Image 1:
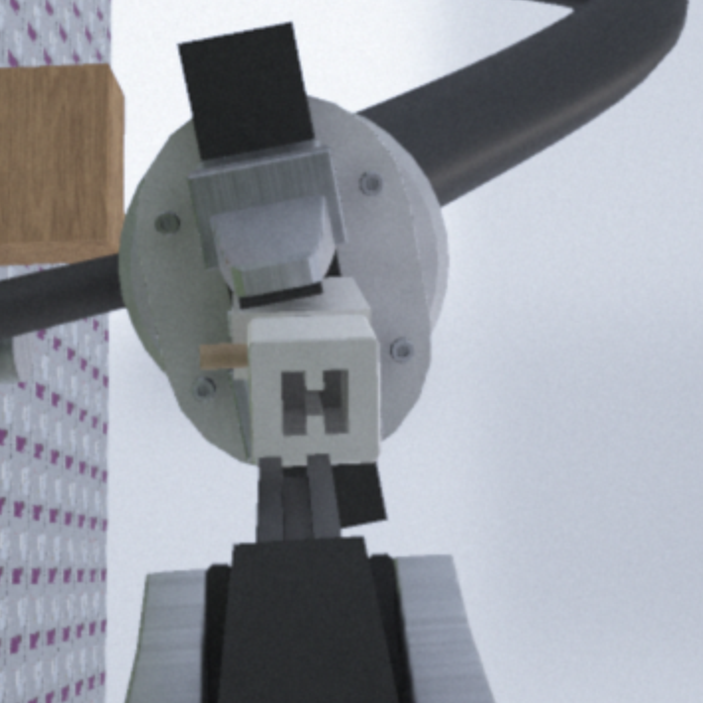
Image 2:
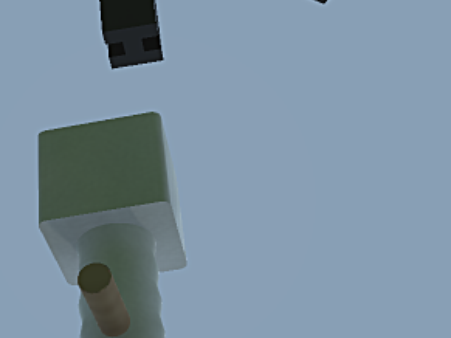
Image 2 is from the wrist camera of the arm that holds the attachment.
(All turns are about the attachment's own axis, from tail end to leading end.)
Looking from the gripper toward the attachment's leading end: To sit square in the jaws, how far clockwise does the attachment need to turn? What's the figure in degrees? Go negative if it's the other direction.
10

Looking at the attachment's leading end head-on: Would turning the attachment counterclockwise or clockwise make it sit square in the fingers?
counterclockwise
